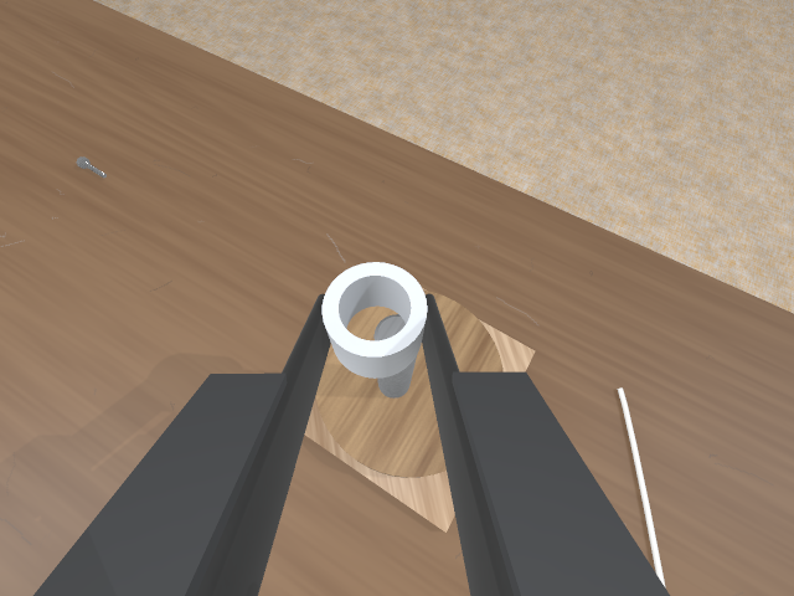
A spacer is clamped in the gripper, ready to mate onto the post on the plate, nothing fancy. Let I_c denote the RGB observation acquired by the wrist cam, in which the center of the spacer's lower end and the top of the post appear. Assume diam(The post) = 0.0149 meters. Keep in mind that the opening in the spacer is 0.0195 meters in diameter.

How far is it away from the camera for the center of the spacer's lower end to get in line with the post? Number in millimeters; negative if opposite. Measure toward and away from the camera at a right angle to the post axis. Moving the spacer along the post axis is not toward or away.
0.1

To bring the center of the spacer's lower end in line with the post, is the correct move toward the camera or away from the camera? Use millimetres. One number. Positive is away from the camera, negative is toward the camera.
0.1

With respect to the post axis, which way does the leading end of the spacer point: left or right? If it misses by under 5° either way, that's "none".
none

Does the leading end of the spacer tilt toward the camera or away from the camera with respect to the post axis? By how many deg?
toward, 2°

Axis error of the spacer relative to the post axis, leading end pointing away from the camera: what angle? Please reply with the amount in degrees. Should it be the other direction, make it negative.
-2

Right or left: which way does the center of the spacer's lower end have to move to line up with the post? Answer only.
right

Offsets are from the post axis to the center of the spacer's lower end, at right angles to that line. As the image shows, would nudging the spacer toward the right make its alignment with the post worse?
No
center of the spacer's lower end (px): (376, 334)
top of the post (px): (397, 334)
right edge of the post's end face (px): (417, 334)
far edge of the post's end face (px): (397, 316)
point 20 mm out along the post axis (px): (399, 309)
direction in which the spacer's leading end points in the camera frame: [-0.02, 0.45, 0.89]
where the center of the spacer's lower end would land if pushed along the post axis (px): (376, 335)
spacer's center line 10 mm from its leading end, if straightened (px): (376, 322)
